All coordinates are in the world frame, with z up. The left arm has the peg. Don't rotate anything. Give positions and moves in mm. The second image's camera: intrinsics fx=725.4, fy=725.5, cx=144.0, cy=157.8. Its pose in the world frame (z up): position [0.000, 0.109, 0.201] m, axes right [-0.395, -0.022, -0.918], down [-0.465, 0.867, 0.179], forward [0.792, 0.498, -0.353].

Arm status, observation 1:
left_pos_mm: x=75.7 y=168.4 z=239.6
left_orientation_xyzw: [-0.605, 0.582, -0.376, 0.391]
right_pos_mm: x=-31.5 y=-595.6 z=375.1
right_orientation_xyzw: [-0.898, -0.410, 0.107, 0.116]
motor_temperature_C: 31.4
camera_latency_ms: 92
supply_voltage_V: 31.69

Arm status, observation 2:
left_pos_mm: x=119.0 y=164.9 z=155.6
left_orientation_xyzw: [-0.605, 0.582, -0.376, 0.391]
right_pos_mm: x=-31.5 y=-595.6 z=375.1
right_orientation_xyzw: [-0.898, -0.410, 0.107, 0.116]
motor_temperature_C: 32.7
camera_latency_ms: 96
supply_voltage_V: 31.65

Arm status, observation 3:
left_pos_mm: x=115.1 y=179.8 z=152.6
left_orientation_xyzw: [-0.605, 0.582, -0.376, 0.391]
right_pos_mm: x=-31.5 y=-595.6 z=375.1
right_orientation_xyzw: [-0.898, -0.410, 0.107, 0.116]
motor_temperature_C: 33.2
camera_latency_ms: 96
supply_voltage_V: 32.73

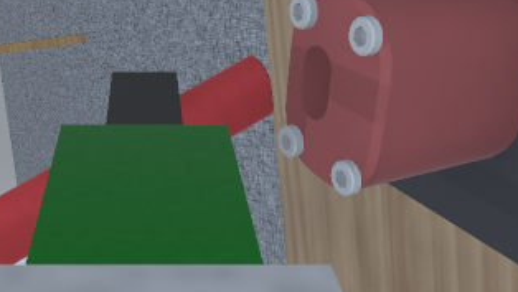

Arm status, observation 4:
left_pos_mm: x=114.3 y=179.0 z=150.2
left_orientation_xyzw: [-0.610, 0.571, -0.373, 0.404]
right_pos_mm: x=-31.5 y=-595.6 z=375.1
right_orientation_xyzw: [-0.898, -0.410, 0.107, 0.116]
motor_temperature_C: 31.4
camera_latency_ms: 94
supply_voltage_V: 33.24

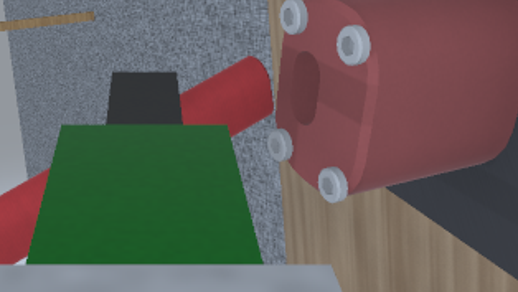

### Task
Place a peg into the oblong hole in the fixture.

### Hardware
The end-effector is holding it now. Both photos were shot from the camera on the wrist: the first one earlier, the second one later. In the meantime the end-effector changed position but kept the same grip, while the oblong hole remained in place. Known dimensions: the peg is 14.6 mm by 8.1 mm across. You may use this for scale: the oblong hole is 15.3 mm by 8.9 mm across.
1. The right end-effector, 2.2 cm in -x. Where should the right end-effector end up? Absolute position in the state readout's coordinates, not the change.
x=-53.5 y=-595.6 z=375.1

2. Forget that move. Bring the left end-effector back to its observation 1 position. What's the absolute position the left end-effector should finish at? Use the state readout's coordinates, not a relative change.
x=75.7 y=168.4 z=239.6
